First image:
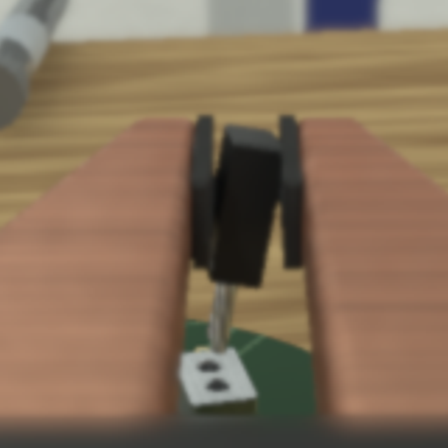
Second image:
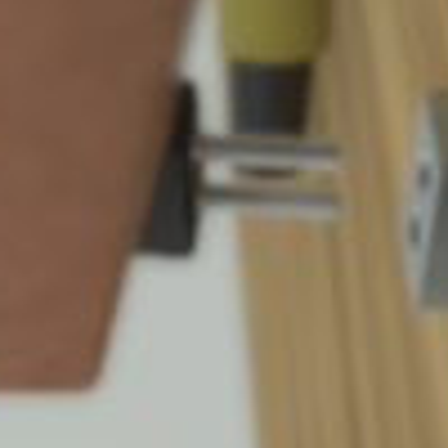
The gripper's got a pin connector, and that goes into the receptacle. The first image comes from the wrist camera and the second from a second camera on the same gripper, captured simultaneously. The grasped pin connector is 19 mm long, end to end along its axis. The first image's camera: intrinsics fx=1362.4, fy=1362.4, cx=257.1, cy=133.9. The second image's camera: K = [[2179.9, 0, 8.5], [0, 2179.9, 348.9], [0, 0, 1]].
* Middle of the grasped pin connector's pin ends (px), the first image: [216, 344]
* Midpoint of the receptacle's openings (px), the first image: [213, 375]
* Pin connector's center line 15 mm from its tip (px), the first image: [247, 179]
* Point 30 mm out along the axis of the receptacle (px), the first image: [210, 50]
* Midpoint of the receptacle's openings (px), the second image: [419, 203]
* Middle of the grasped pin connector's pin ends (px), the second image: [339, 180]
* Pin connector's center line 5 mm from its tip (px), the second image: [231, 173]
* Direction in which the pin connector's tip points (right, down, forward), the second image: [0.97, 0.08, -0.21]
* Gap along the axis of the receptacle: 3.9 mm
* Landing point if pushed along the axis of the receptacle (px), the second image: [423, 179]
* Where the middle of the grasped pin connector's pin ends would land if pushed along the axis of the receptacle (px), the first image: [216, 384]
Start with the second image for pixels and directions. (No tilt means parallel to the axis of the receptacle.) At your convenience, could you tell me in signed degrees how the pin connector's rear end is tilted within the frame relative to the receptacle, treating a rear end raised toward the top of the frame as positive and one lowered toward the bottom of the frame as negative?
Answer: +5°
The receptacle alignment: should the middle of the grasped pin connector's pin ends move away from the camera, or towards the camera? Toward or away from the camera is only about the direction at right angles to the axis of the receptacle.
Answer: Away
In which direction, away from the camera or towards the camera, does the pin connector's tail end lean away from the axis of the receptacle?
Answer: Away
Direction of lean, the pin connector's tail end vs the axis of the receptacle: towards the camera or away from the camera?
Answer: Away
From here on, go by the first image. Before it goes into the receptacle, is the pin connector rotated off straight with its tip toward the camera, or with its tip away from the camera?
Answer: It's rotated with its tip toward the camera.
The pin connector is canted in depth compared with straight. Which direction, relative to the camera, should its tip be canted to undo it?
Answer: Away from the camera
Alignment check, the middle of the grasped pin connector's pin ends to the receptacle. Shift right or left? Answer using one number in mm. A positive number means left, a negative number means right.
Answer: 0.2
